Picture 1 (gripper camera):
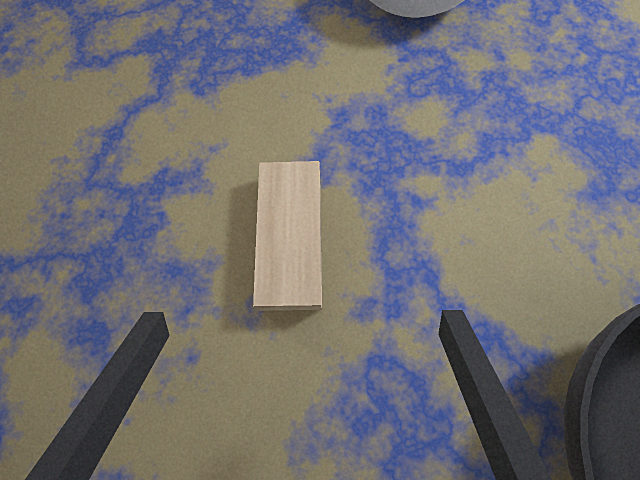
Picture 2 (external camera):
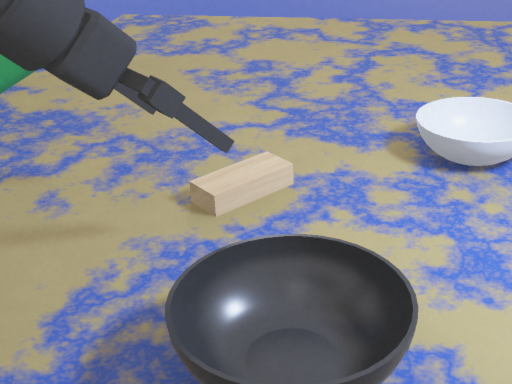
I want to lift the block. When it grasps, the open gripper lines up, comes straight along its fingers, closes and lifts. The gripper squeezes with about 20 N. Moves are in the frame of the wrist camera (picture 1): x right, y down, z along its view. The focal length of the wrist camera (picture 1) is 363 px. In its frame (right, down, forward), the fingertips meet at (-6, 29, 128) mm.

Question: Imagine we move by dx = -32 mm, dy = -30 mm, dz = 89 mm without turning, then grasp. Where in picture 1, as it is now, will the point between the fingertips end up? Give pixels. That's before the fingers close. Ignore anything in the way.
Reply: (256, 237)

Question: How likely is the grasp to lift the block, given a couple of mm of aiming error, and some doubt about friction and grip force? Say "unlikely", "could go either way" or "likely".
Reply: likely
